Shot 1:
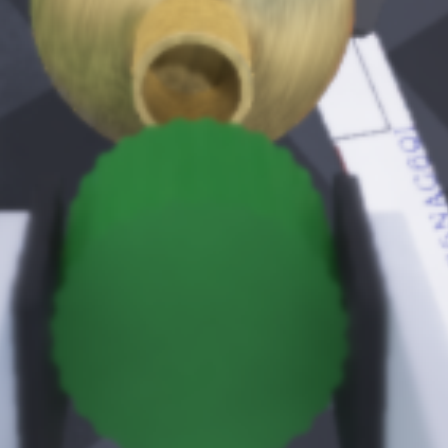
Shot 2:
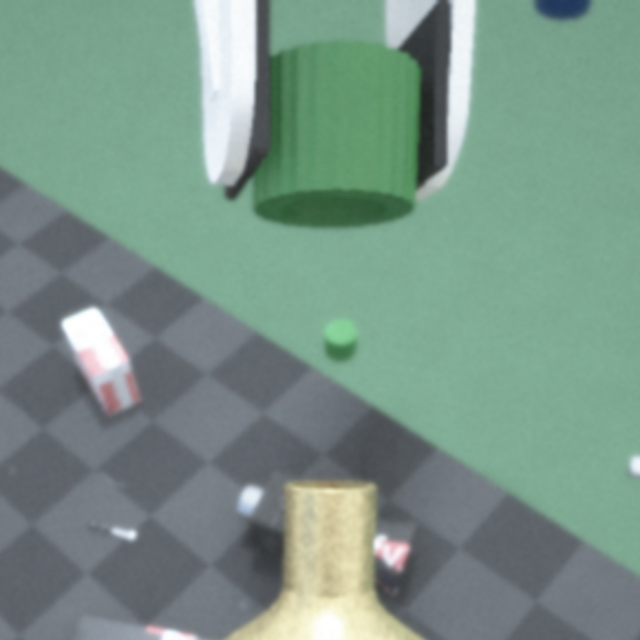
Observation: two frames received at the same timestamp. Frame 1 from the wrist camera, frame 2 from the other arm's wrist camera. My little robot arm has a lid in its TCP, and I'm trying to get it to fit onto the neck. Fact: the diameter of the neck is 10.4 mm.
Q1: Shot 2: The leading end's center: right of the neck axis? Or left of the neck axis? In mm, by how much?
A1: left, 0.3 mm
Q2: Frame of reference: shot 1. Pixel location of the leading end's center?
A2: x=197, y=240
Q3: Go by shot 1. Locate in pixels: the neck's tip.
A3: x=191, y=90
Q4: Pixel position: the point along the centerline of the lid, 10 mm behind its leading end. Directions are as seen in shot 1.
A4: x=198, y=312
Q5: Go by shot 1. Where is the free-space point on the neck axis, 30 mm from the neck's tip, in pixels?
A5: x=192, y=243
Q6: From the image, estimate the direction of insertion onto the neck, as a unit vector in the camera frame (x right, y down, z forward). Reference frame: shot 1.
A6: [0.05, -0.25, 0.97]
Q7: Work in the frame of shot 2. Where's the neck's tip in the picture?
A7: x=330, y=485
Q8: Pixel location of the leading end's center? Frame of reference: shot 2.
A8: x=333, y=210
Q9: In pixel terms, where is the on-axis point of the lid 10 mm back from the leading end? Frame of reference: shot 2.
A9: x=335, y=110
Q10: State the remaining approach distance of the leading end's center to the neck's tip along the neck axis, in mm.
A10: 29.6 mm
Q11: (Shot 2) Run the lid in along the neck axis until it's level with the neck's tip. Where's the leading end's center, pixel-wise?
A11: x=327, y=485
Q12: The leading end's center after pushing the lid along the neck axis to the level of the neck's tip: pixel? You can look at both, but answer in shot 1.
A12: x=195, y=90
